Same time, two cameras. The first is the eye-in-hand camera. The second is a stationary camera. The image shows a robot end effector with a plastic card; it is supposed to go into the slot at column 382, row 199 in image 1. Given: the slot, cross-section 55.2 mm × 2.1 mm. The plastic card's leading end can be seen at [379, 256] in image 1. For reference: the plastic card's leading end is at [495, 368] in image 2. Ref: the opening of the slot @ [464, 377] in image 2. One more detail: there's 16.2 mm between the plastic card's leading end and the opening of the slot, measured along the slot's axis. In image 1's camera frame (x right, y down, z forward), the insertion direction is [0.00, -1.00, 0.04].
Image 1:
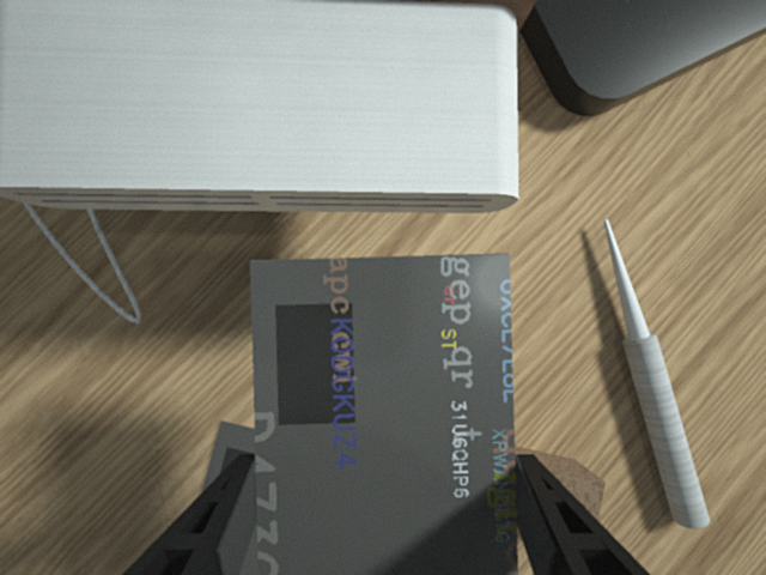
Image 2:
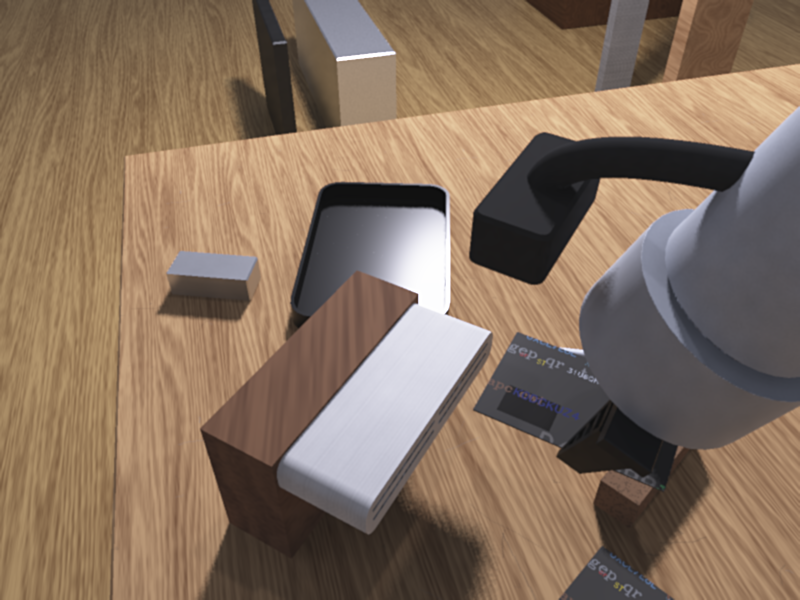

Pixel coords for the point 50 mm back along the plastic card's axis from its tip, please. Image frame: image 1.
[386, 496]
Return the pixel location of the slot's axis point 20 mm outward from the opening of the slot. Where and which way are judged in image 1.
[382, 279]
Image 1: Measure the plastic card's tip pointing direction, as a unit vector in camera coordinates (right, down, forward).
[-0.03, -1.00, 0.00]
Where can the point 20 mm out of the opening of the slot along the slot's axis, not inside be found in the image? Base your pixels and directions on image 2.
[501, 392]
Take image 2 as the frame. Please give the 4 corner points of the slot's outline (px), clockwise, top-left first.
[487, 342], [487, 344], [439, 415], [439, 412]
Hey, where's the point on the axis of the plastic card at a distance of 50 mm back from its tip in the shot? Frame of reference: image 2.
[598, 410]
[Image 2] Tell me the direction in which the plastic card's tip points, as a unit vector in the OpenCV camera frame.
[-0.88, -0.34, 0.33]
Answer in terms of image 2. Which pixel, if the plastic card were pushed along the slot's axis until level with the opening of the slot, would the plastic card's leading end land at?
[465, 356]
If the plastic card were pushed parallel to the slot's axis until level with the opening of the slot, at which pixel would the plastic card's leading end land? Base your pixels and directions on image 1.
[379, 180]
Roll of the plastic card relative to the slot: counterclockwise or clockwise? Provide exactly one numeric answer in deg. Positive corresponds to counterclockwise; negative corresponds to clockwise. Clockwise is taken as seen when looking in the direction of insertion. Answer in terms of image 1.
3
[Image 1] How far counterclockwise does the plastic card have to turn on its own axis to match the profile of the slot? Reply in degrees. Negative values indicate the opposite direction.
-3
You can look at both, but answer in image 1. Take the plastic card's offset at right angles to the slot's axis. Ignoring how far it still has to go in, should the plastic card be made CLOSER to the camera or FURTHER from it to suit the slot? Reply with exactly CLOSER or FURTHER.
FURTHER
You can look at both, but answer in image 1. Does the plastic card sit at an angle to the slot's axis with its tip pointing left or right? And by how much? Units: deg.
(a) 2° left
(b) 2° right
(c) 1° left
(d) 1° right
a
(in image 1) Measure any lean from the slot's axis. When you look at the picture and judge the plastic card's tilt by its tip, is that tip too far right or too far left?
The tip is too far left.
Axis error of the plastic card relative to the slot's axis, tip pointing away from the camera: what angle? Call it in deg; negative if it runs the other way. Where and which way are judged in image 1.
-2
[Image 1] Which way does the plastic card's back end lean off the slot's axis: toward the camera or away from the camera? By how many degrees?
away, 2°
